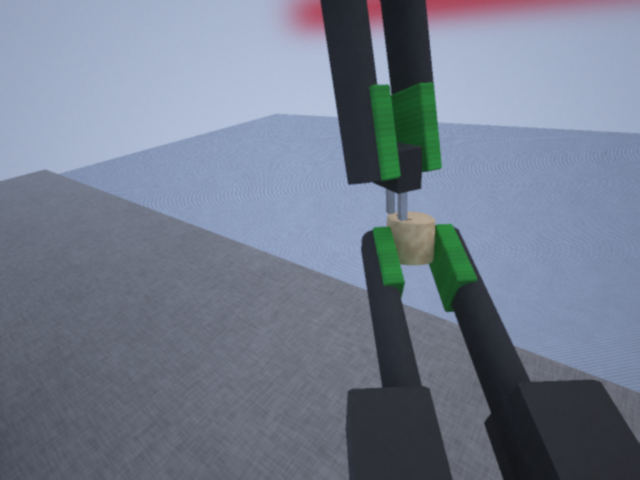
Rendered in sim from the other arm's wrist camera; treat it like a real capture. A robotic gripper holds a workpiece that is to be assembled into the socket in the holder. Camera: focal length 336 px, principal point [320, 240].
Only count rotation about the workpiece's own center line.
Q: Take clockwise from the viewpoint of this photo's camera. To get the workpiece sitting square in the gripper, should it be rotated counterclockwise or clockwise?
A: counterclockwise
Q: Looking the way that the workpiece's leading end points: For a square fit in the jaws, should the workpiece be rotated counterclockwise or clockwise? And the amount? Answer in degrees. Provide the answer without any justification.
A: counterclockwise, 12 deg
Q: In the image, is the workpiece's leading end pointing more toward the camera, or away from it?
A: away
